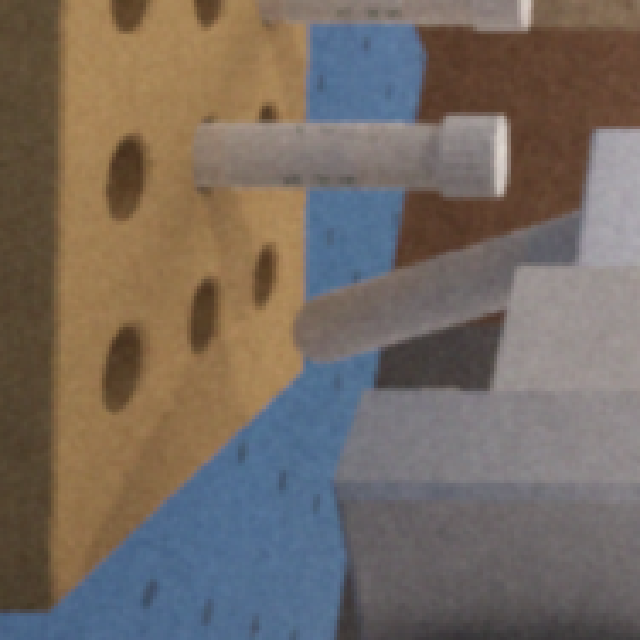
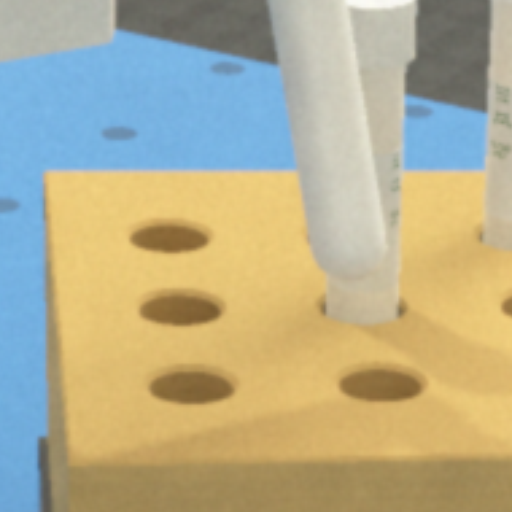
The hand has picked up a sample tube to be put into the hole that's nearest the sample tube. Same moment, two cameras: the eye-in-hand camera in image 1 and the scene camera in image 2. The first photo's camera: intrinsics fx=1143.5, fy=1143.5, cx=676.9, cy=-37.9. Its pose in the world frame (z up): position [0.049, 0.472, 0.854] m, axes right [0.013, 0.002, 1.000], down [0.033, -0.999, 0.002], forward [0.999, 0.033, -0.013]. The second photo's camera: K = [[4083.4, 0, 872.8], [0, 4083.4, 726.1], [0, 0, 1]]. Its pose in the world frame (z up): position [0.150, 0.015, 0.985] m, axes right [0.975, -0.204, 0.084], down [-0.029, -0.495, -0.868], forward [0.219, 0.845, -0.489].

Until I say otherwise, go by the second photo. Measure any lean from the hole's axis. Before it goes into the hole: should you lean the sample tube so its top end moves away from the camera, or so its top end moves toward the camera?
toward

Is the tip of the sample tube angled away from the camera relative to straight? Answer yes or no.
no

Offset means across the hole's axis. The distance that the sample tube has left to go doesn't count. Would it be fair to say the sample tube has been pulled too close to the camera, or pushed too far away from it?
pulled

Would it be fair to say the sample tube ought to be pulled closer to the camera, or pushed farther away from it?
pushed

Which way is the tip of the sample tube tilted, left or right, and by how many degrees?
Right, 11 degrees

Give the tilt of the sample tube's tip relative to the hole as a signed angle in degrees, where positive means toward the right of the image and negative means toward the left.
+11°
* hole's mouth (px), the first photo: (206, 317)
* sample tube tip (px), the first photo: (297, 337)
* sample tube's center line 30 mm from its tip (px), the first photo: (513, 269)
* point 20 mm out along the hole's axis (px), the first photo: (361, 318)
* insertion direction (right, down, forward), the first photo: [-1.00, 0.00, 0.01]
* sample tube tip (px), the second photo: (354, 280)
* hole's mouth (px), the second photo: (380, 381)
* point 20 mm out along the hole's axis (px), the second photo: (385, 215)
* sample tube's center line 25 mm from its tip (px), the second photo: (316, 51)
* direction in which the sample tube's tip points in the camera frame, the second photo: [0.14, 0.97, 0.21]
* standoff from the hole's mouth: 13.0 mm
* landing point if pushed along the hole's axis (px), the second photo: (351, 387)
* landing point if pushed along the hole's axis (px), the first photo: (195, 336)

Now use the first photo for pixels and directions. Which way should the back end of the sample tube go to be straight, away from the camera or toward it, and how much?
Away from the camera, 14 degrees.

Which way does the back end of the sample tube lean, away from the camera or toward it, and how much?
Toward the camera, 14 degrees.

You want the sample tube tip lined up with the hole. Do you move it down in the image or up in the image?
up
